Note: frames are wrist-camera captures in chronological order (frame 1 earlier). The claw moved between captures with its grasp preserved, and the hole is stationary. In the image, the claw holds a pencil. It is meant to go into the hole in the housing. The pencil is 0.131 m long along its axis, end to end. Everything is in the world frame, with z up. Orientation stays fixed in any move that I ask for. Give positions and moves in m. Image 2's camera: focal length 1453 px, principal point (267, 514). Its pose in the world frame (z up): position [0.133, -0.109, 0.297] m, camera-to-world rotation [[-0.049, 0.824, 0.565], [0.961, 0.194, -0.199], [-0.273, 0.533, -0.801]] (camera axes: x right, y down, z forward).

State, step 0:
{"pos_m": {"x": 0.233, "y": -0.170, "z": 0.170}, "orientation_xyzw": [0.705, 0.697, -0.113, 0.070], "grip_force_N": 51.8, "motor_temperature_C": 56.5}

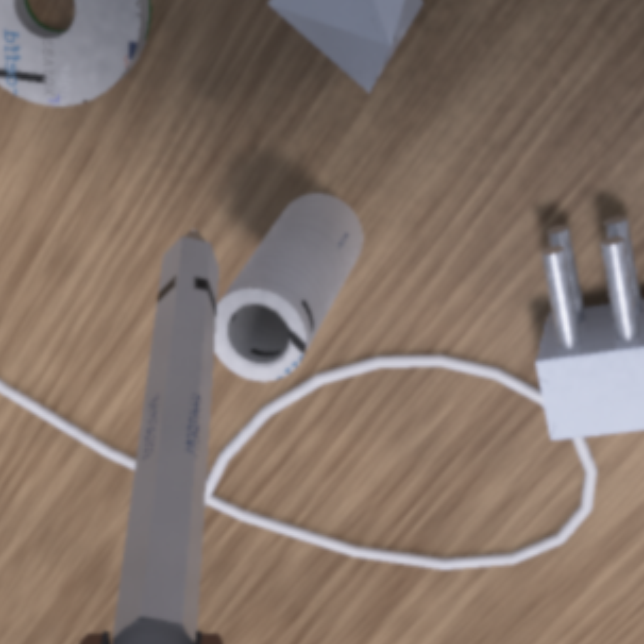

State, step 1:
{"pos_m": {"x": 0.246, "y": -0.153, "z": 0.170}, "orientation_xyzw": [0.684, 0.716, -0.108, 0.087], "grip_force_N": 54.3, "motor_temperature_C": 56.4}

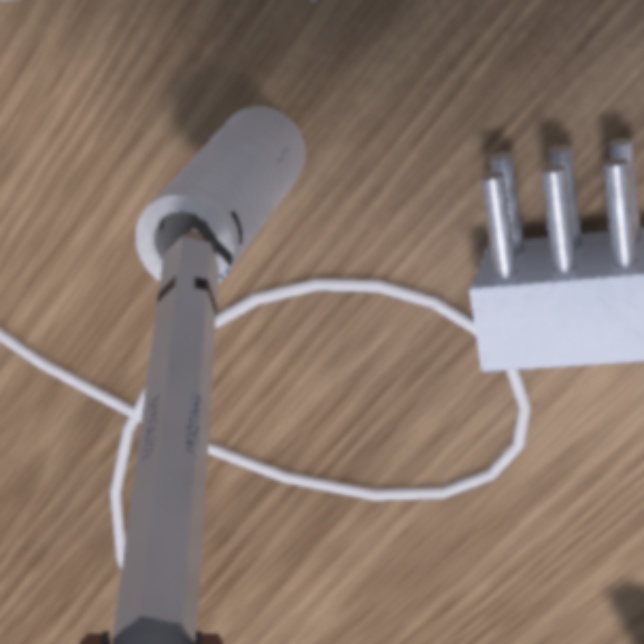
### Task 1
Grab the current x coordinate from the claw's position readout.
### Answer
0.246 m
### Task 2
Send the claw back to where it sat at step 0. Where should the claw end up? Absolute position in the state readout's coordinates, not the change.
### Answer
{"x": 0.233, "y": -0.170, "z": 0.170}
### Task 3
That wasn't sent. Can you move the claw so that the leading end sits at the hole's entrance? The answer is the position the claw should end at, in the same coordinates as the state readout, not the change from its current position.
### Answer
{"x": 0.250, "y": -0.156, "z": 0.168}
